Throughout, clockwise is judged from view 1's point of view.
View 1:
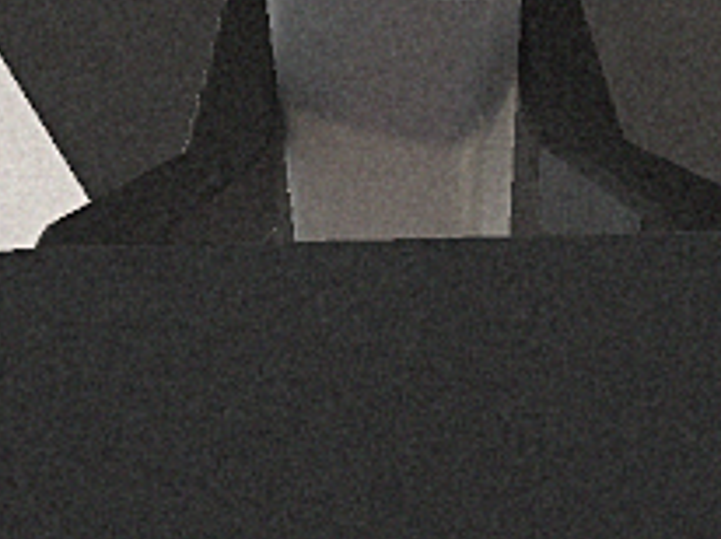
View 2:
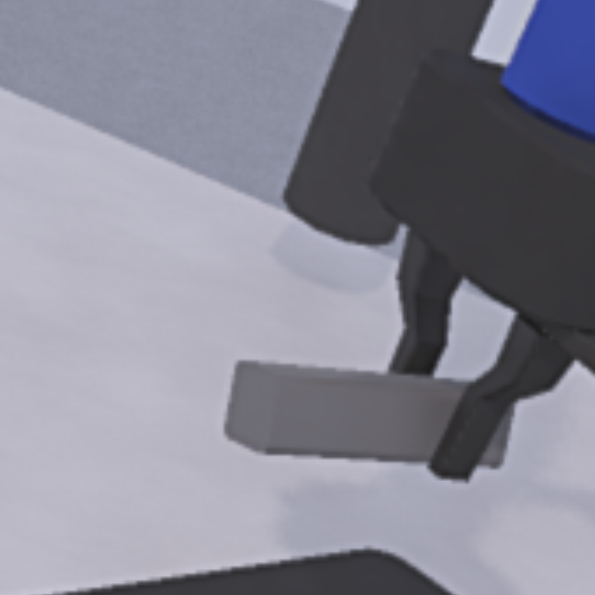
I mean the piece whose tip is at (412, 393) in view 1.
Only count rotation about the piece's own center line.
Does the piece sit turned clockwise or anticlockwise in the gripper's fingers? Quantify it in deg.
clockwise, 16.4 deg
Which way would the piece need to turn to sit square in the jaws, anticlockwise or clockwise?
anticlockwise
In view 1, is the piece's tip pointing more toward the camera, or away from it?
away
